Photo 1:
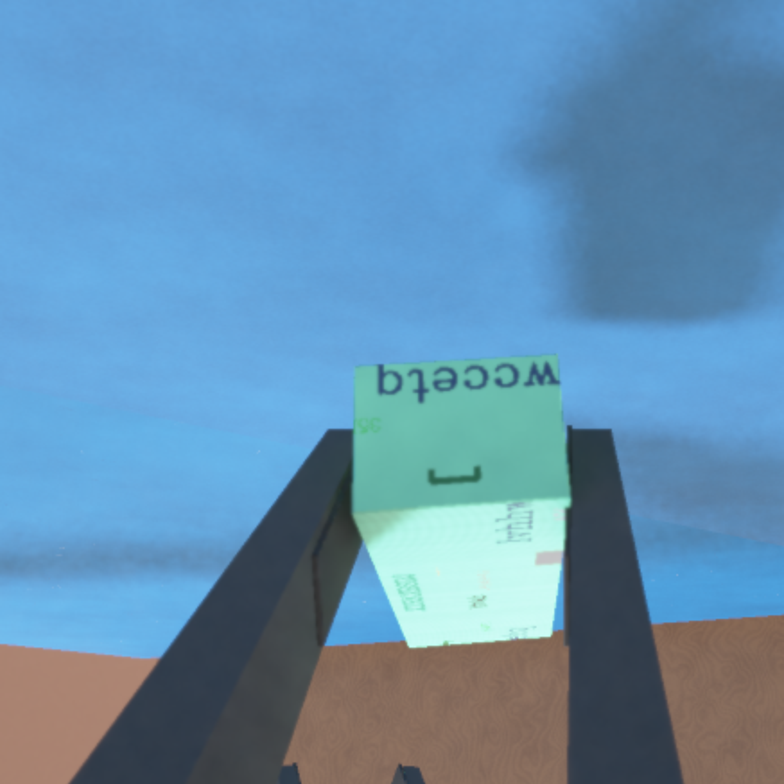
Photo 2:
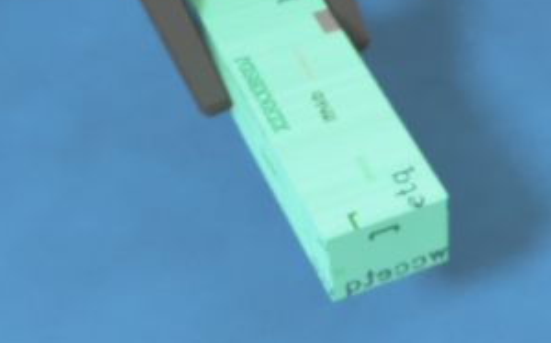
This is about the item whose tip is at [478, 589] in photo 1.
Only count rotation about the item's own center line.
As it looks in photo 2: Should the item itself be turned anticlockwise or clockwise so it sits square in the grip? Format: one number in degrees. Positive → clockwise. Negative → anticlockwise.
-5
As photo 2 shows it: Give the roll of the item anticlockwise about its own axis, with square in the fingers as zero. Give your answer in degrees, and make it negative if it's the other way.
-5
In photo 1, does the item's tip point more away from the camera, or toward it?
Away
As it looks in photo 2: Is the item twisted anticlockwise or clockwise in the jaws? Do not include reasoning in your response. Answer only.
Clockwise
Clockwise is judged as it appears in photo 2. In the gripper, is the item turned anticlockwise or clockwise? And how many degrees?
5° clockwise
